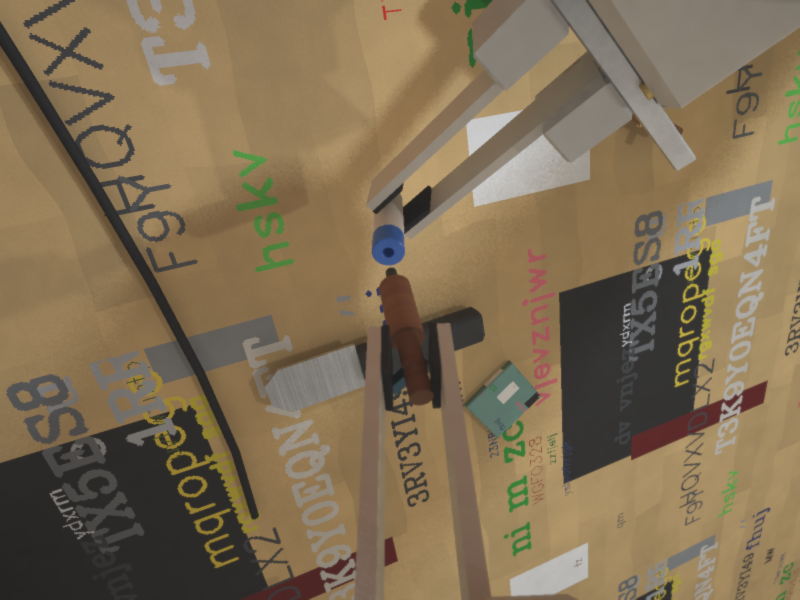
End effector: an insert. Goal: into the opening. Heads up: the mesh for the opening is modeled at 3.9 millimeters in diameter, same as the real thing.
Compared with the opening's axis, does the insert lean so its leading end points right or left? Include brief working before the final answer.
Leading end at (390, 271)
30 mm back along its center line: (407, 339)
If it were straight, that would be at (391, 339)
The difference has a component of 16.0 px right
At about 3.75 px/mm, that's 16.0 / 3.75 = 4.3 mm
Its rear end leans asin(4.3 / 30) = 8° that way, so its leading end points left
So: left
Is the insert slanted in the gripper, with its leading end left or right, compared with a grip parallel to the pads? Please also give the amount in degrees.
8 degrees left
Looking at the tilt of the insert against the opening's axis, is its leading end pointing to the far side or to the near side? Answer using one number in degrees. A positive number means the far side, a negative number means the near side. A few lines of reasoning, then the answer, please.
If it were straight, the insert would be seen about 37° from end-on
It's seen about 38° from end-on
Its rear end leans 38 - 37 = 1° to the far side, so its leading end points to the near side
So: -1
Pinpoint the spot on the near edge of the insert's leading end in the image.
(390, 267)
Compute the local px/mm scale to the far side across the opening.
2.5
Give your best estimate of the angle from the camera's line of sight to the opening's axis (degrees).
35
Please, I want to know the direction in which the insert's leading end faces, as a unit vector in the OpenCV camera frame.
[-0.16, -0.65, 0.74]
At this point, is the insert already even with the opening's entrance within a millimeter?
no
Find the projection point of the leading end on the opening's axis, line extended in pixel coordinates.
(388, 270)
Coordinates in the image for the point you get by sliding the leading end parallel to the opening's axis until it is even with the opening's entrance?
(390, 254)
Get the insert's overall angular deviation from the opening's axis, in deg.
8
